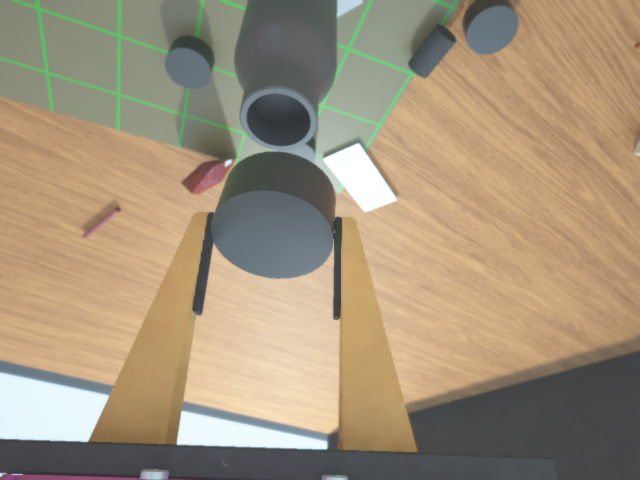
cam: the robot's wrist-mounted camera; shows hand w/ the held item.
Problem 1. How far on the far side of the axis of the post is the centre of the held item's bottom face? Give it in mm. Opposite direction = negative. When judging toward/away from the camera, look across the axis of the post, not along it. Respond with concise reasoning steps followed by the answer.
Leading end at (280, 198), post at (278, 121)
Gap along the axis ≈ 32.3 mm
Pushed straight on, it lands at (287, 128)
Its miss has a component of 5.7 px to the far side
Scale that way ≈ 2.35 px/mm
Offset = 5.7 / 2.35 = 2.4 mm
So: +2.4
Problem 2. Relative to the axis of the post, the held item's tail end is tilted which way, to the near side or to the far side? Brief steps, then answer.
If it were straight, the held item would be seen about 48° from end-on
It's seen about 40° from end-on
Its tail end leans 48 - 40 = 8° to the near side, so its leading end points to the far side
So: Near side
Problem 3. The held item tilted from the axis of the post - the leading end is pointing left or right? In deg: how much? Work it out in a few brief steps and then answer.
Leading end at (280, 198)
10 mm back along its center line: (275, 220)
If it were straight, that would be at (277, 224)
The difference has a component of 2.2 px left
At about 3.53 px/mm, that's 2.2 / 3.53 = 0.6 mm
Its tail end leans asin(0.6 / 10) = 3° that way, so its leading end points right
So: Right, 3°
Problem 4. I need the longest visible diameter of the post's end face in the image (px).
76 px
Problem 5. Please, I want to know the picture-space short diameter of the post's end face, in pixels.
61 px
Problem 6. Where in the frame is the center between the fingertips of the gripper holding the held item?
(275, 217)
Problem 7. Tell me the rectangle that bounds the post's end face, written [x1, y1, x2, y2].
[240, 88, 315, 150]
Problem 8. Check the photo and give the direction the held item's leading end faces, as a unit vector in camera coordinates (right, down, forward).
[0.06, -0.70, 0.71]
